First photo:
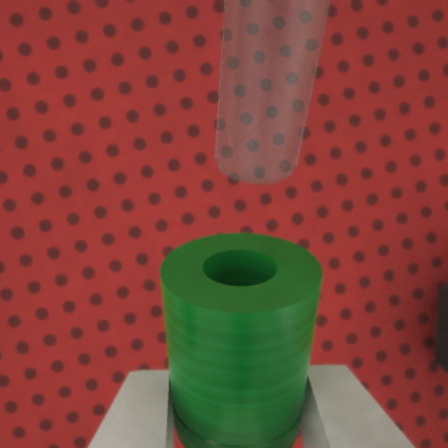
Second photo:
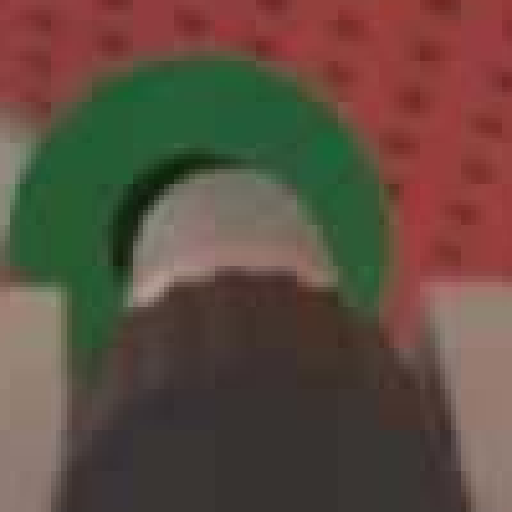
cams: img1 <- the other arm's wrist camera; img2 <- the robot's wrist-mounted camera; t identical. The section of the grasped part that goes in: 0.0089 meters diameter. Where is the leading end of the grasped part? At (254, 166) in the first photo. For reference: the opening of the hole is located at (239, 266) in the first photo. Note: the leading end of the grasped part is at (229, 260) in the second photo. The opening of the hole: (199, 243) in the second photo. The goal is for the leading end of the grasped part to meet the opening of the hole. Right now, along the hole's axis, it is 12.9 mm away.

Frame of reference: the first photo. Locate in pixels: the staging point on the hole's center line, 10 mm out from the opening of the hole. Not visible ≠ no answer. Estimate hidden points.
(241, 191)
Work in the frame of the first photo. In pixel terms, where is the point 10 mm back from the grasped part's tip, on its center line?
(267, 67)
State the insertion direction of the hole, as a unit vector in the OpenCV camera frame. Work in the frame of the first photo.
[0.04, 0.84, 0.55]
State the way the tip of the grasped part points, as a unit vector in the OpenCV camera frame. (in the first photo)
[-0.02, 0.73, 0.68]
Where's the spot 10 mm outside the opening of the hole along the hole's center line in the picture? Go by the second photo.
(207, 238)
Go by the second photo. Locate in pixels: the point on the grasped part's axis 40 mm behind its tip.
(252, 488)
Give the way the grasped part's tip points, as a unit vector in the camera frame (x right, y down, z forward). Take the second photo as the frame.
[0.07, -0.03, 1.00]
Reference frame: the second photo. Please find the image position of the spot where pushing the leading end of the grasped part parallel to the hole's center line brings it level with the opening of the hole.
(217, 263)
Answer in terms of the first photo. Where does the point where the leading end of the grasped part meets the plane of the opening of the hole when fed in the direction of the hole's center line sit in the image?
(250, 267)
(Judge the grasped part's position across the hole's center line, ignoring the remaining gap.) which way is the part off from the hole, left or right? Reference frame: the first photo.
right
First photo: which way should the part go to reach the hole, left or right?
left
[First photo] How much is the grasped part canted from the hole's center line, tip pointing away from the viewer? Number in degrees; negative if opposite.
9
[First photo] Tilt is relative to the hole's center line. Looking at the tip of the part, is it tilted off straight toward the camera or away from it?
Away
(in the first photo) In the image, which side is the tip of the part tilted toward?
Left
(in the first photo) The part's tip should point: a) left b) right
b
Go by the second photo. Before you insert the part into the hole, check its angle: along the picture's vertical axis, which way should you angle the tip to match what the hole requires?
Down
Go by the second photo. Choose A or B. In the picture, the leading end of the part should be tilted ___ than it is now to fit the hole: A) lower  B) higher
A
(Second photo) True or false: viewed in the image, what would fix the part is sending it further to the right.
False
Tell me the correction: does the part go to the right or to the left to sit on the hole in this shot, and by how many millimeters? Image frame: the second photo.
To the left, 0.9 millimeters
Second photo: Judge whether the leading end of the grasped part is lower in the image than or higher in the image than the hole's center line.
lower
